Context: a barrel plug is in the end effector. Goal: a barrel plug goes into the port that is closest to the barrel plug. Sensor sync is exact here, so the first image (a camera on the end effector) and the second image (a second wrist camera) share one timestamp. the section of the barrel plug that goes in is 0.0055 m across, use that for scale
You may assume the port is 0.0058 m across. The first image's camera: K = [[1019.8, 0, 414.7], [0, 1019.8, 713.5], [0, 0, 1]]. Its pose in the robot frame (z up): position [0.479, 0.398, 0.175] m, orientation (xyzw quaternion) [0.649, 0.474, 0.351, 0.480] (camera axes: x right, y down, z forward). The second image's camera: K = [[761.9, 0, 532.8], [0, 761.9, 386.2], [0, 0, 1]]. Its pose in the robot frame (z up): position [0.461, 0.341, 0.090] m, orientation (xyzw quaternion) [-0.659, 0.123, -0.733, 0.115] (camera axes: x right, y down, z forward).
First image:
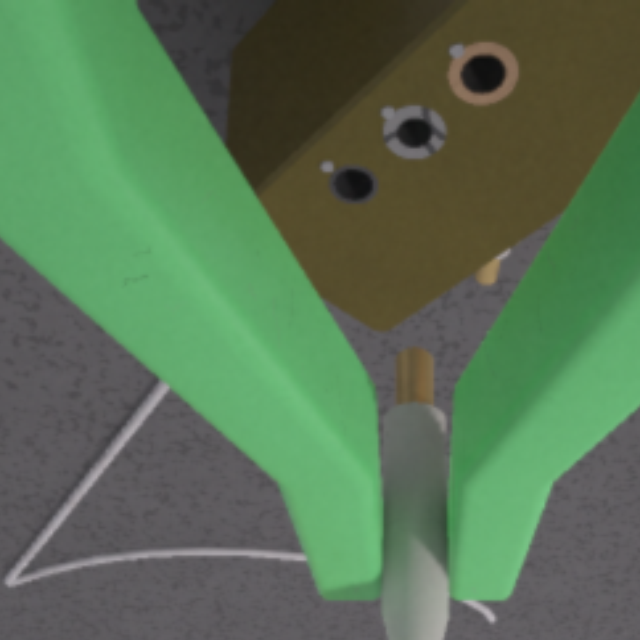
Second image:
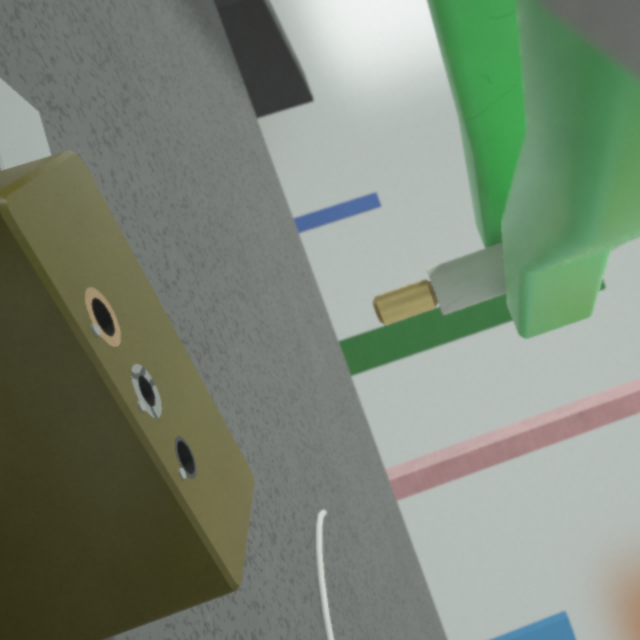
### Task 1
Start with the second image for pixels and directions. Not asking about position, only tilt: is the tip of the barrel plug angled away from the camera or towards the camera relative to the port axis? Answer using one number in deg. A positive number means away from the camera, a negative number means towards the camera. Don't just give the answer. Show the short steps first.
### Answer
If it were straight, the barrel plug would be seen about 87° from end-on
It's seen about 86° from end-on
Its tail end leans 87 - 86 = 1° towards the camera, so its tip points away from the camera
=> 1
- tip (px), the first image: (414, 355)
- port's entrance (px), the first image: (414, 133)
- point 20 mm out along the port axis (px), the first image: (414, 236)
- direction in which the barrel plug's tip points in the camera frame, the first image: [-0.01, -0.95, 0.31]
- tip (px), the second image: (376, 312)
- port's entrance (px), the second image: (146, 391)
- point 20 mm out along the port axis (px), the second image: (258, 353)
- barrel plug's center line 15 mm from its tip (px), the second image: (455, 284)
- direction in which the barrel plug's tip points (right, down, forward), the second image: [-0.94, 0.34, -0.09]
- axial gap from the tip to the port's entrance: 41.7 mm
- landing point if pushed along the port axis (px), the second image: (144, 390)
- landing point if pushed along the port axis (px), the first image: (414, 128)
